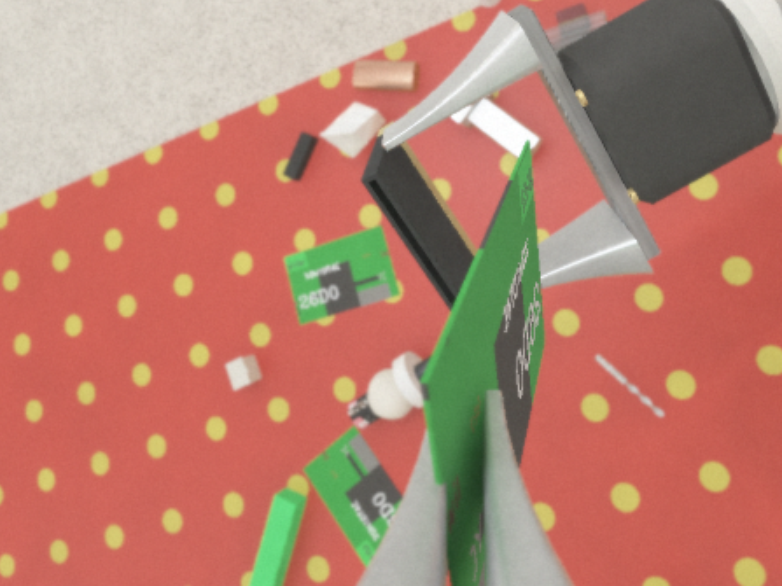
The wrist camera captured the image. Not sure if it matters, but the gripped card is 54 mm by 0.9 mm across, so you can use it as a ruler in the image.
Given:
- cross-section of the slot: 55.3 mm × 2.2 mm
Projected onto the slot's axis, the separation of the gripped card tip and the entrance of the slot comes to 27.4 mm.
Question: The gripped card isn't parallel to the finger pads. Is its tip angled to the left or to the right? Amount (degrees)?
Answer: right, 12°
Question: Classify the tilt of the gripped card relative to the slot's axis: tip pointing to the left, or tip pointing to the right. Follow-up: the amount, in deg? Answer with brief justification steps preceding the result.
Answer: Tip at (536, 245)
50 mm back along its center line: (499, 378)
If it were straight, that would be at (561, 383)
The difference has a component of 61.3 px to the left
At about 5.78 px/mm, that's 61.3 / 5.78 = 10.6 mm
Its rear end leans asin(10.6 / 50) = 12° that way, so its tip points to the right
So: right, 12°
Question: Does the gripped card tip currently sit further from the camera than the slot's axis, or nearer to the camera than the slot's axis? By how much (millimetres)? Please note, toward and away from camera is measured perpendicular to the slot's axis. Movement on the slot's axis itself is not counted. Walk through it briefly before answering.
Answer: Tip at (536, 245), slot at (423, 257)
Gap along the axis ≈ 27.4 mm
Pushed straight in, it lands at (528, 197)
Its miss has a component of 59.3 px nearer to the camera
Scale that way ≈ 3.18 px/mm
Offset = 59.3 / 3.18 = 18.6 mm
So: nearer, 18.6 mm
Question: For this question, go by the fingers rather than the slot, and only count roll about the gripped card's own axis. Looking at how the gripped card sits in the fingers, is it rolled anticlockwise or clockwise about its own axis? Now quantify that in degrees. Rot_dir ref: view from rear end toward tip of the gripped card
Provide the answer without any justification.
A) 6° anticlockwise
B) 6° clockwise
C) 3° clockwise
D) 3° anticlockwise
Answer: A
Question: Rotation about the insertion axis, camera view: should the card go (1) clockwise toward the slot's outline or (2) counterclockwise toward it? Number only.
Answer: 2
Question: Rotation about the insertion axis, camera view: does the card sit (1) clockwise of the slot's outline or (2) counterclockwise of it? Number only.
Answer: 1
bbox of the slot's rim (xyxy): [368, 179, 474, 329]
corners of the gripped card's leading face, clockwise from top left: (526, 144), (530, 144), (545, 336), (541, 335)
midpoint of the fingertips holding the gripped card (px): (467, 430)
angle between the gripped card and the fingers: 12°
